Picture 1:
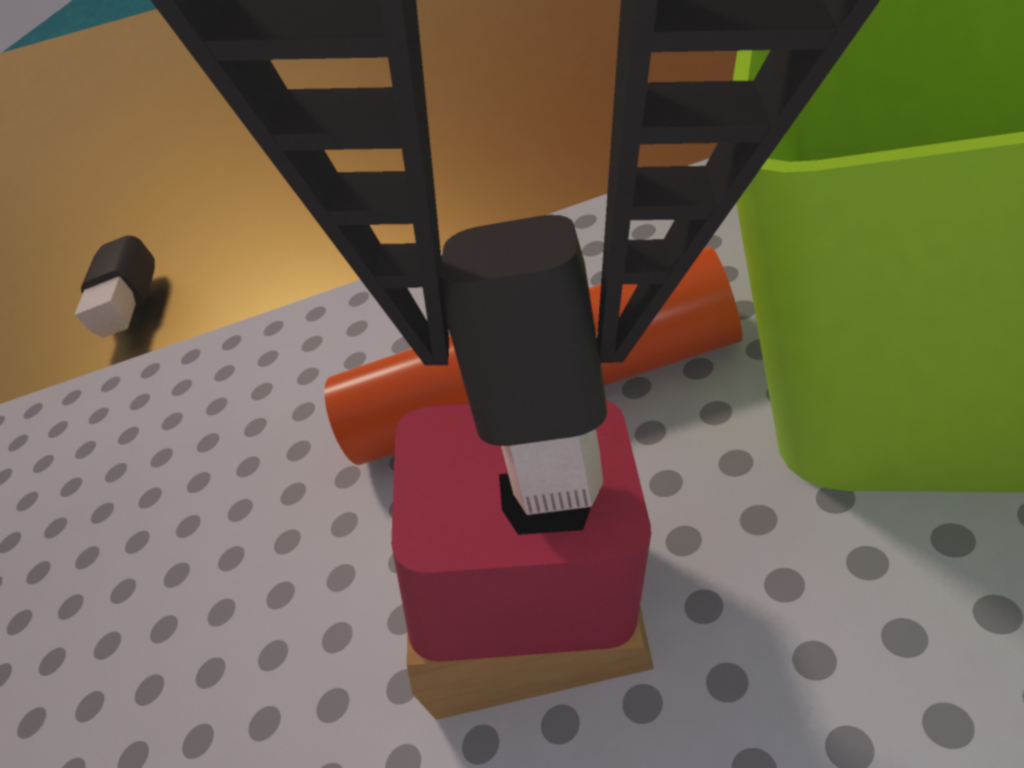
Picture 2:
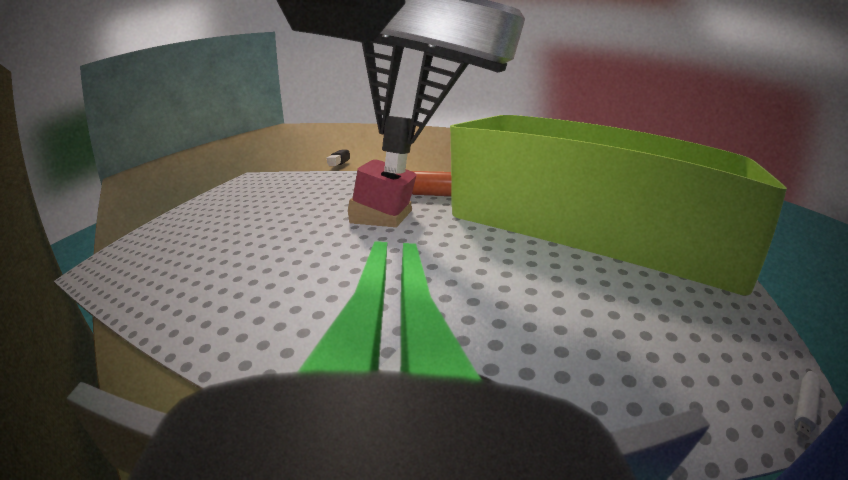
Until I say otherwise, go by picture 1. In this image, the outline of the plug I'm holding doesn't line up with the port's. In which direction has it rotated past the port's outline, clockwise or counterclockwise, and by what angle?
Clockwise, 4°.
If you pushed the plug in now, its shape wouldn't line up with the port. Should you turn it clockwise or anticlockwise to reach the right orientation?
Turn it anticlockwise.
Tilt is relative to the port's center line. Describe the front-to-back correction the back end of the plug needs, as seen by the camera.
Leaning toward the camera
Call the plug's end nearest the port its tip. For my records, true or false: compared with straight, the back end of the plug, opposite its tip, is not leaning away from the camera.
False
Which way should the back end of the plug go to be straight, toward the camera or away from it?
Toward the camera, by 7°.
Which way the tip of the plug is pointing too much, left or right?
It points too much to the right.
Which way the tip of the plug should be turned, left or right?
It should be turned to the left.
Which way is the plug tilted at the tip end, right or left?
Right
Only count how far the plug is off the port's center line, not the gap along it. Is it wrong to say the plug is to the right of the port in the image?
No
